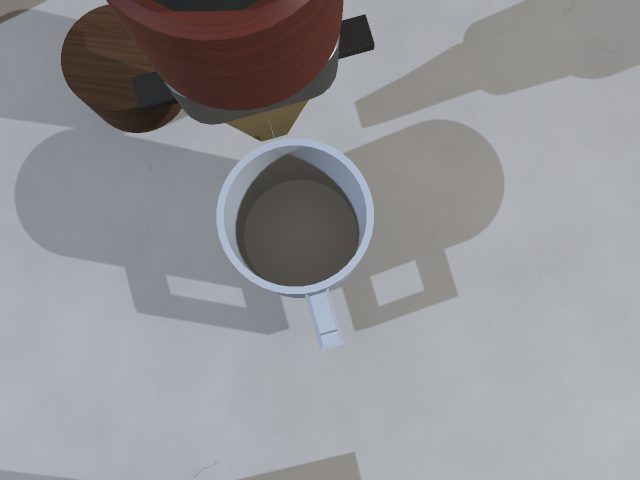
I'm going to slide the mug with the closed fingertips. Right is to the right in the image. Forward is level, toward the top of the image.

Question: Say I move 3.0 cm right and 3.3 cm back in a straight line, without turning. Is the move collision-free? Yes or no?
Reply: No
